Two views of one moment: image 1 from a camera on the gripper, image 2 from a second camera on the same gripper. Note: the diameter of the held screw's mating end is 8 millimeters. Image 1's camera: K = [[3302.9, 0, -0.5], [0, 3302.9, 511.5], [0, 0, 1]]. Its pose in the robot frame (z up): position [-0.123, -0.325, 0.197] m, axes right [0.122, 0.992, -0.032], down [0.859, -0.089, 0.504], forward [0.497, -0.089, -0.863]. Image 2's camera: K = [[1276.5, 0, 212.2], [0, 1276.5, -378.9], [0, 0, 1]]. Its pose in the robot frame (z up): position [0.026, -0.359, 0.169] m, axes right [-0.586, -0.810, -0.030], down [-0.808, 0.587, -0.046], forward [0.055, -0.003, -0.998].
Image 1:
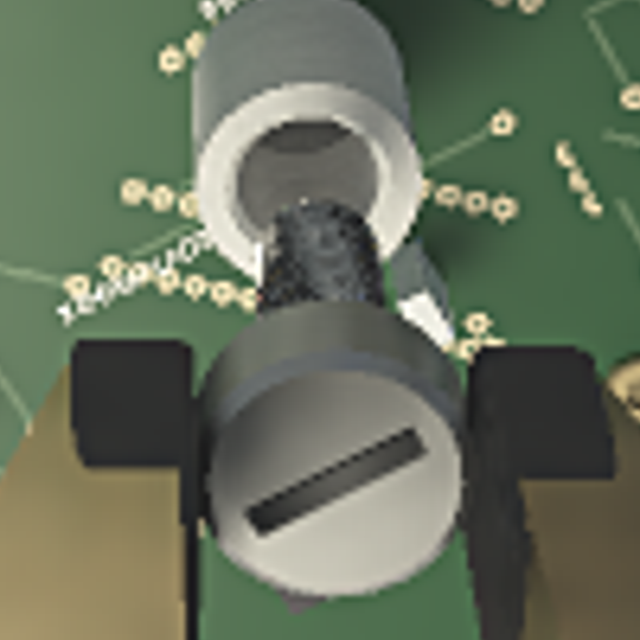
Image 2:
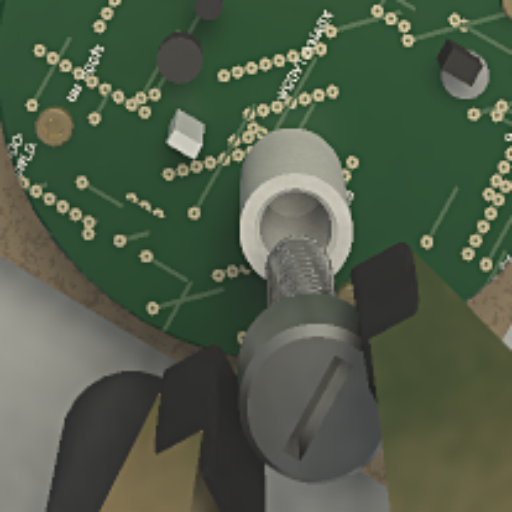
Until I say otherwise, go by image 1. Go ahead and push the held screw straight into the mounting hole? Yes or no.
Yes. It's lined up and straight, so slide it straight in.
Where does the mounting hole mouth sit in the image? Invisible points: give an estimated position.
(308, 187)
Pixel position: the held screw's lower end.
(317, 256)
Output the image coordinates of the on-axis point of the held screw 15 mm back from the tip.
(326, 365)
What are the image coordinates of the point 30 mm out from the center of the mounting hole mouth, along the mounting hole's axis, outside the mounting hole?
(334, 411)
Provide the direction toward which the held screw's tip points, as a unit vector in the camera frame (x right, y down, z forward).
[0.05, -0.49, 0.87]
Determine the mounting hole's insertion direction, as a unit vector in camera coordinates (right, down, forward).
[0.03, -0.50, 0.86]
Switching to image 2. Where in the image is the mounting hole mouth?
(296, 231)
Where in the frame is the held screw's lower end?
(298, 267)
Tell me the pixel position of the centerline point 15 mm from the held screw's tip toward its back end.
(307, 332)
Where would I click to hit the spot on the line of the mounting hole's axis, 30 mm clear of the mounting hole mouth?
(306, 355)
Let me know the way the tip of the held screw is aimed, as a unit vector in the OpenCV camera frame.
[0.00, 0.04, 1.00]
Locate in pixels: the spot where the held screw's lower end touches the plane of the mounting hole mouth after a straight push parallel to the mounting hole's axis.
(295, 231)
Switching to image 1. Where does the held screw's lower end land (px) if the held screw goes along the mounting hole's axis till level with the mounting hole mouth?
(309, 188)
